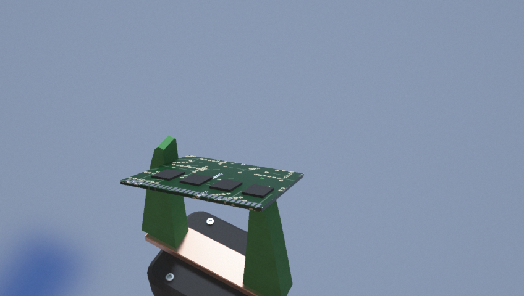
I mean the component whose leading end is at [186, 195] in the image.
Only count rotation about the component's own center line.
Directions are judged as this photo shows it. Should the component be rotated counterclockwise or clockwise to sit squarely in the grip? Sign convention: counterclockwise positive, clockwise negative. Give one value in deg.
-15

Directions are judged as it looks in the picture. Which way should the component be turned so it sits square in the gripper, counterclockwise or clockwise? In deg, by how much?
Clockwise, 15 deg

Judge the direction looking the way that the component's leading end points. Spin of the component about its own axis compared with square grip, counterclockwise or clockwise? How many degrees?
Clockwise, 15 deg

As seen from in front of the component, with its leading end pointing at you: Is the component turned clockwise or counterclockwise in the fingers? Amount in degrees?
Counterclockwise, 15 deg
